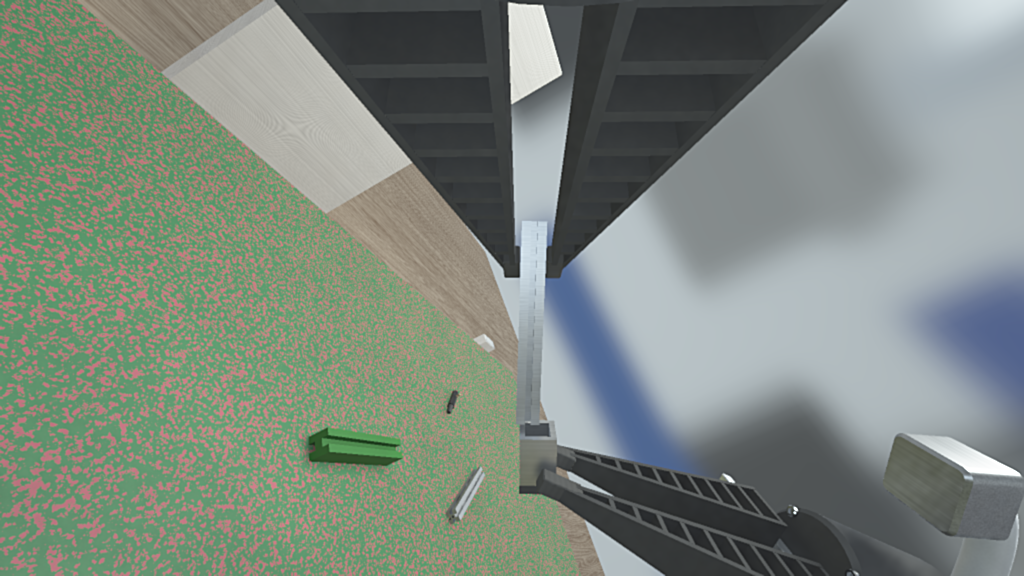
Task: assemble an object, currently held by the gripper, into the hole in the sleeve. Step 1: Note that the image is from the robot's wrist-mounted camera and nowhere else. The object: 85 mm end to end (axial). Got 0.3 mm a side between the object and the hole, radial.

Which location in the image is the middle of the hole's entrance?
(537, 429)
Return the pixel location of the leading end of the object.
(527, 419)
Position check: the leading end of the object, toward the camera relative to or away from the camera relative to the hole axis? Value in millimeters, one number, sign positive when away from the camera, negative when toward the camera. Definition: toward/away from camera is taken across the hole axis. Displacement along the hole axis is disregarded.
4.5
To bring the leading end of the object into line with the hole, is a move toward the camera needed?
Yes
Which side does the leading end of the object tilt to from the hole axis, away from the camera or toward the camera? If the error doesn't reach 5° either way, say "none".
none
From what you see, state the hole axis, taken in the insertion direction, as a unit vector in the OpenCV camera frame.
[0.00, 0.98, 0.18]
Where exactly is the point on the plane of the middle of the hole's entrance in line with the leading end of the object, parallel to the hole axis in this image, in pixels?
(527, 423)
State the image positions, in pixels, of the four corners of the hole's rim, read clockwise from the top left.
(525, 422), (549, 423), (550, 436), (525, 436)
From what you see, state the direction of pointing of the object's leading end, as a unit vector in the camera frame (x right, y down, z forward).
[-0.03, 0.99, 0.13]
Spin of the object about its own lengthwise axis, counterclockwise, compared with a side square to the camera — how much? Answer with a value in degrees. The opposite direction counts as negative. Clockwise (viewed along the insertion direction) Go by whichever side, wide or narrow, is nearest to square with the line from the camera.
2
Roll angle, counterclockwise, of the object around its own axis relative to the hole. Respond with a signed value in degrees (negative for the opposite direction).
0
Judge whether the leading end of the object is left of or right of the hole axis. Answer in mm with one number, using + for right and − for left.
-4.5
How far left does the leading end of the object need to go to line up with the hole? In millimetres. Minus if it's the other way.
-4.5
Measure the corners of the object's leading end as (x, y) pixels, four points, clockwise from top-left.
(516, 413), (538, 414), (539, 425), (515, 424)
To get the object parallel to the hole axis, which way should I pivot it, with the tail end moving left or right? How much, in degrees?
1° left
